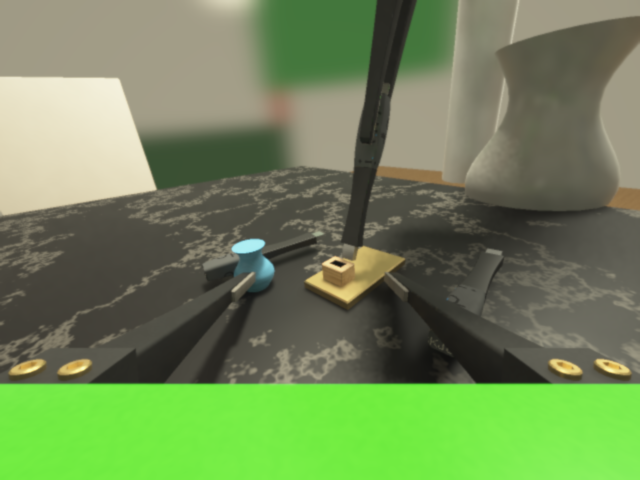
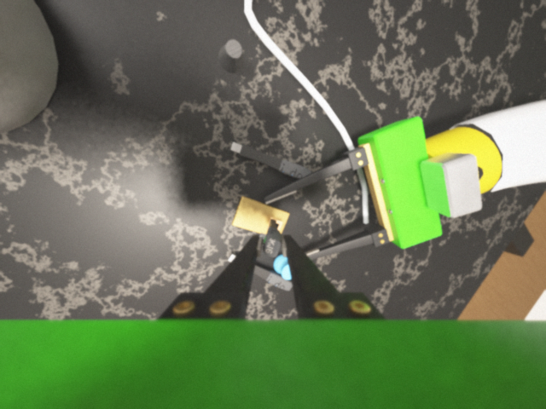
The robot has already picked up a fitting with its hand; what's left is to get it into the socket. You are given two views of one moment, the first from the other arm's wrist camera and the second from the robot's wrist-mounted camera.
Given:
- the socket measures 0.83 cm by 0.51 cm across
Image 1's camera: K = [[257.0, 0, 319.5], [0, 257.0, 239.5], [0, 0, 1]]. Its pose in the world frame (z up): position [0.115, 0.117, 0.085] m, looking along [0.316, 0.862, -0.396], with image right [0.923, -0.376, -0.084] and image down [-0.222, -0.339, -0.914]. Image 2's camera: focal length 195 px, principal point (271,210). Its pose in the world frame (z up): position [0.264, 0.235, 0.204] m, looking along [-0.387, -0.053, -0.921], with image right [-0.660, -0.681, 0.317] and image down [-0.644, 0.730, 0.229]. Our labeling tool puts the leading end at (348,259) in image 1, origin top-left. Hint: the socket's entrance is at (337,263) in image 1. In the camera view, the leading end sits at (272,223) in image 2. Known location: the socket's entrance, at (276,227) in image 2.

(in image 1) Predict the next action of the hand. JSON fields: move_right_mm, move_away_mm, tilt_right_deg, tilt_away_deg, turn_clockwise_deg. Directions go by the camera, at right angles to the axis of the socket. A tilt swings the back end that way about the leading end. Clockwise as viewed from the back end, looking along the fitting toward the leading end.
{"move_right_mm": -6.2, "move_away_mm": -3.0, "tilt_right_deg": -13, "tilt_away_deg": -15, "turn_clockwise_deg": 4}

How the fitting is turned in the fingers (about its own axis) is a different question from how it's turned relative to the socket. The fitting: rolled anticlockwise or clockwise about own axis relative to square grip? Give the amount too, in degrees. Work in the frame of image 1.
Hard to tell from this view: somewhere between 41 deg clockwise and 5 deg clockwise. A closer look or another angle would help.

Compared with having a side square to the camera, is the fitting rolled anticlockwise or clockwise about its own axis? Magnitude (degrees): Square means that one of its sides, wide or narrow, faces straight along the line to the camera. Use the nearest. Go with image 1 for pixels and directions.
Can't tell exactly from this view: somewhere between 54 deg clockwise and 18 deg clockwise. I'd look again from closer, or from another side.
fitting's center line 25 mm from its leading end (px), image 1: (356,215)
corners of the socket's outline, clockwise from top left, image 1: (329,263), (335,259), (346,263), (340,267)
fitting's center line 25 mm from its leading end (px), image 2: (272,228)
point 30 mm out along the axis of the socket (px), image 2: (286,236)
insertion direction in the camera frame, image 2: [-0.32, -0.23, 0.92]
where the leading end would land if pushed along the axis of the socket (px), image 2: (271,223)
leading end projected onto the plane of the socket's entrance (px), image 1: (348,260)

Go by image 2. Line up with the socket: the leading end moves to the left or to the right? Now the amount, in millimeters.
4.9 mm right

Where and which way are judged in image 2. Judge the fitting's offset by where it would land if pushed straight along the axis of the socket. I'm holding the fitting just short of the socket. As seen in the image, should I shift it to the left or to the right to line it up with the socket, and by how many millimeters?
To the right, 4.9 mm
